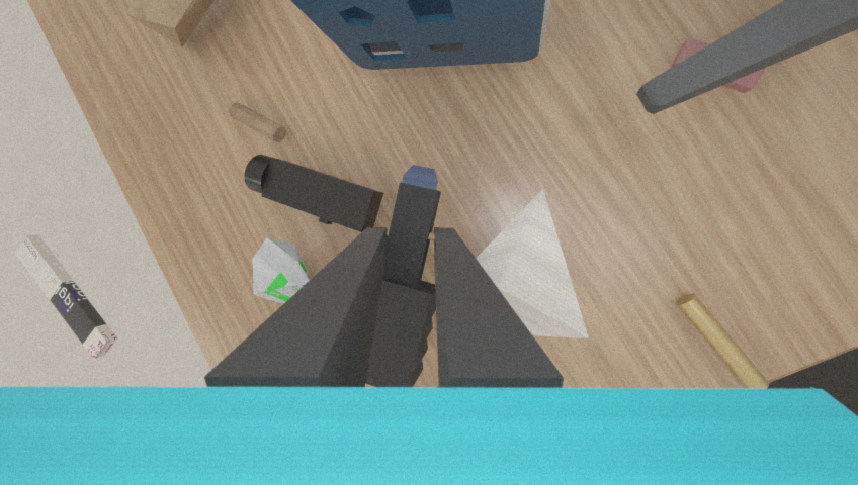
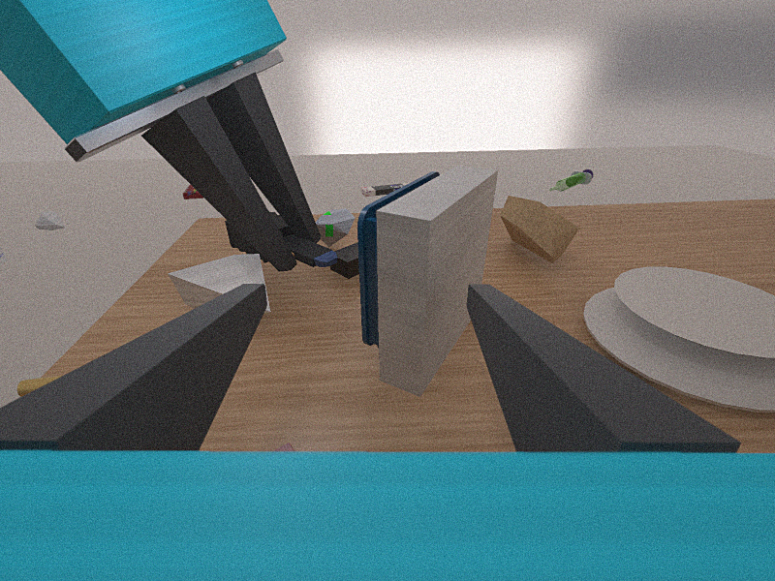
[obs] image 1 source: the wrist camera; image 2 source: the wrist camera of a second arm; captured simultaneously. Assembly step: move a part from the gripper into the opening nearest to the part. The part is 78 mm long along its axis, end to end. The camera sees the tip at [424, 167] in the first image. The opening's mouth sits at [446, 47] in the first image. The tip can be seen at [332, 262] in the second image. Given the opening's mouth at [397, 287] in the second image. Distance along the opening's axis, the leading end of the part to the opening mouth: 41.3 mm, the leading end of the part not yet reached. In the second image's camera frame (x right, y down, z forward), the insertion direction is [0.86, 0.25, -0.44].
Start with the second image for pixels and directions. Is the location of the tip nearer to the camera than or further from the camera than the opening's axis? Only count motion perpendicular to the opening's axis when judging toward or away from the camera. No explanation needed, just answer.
Further

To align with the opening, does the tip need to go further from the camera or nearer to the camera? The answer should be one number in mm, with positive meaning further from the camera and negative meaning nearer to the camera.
-4

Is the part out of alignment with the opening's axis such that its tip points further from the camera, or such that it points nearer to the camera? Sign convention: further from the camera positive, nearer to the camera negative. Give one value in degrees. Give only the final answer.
-7.9

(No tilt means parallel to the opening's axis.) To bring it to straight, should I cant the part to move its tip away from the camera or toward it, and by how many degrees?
Tip away from the camera, 7.9°

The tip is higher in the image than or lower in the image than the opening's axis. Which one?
Higher

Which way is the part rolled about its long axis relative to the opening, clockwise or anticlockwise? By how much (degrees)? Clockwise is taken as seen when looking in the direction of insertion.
0.2° clockwise

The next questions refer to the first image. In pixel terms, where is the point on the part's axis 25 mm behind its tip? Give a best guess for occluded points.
[409, 236]

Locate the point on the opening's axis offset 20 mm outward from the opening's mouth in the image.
[443, 106]

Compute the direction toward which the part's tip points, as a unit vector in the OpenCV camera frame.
[0.22, -0.97, -0.08]

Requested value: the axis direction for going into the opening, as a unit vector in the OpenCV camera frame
[0.05, -1.00, -0.05]

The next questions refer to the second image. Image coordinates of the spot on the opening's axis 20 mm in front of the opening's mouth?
[361, 277]

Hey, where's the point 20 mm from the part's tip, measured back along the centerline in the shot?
[307, 251]

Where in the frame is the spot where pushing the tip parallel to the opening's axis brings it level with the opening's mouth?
[403, 281]

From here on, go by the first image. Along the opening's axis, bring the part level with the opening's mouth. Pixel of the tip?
[431, 47]
